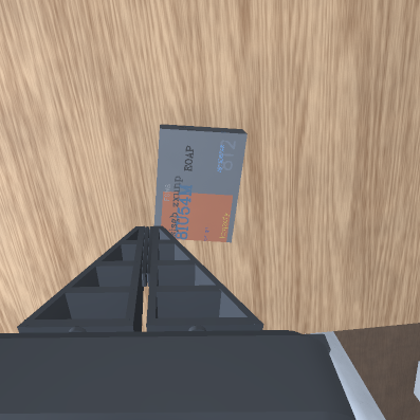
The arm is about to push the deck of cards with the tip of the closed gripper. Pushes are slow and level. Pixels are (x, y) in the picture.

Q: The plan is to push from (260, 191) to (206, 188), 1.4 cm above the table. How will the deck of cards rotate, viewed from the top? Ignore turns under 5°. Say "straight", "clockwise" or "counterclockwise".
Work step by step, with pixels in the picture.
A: In the picture, it goes mostly left.
The center of mass is at (196, 185).
The push's line passes through the center of mass.
Pushing left, through the center of mass, slides it with almost no turn.
Answer: straight
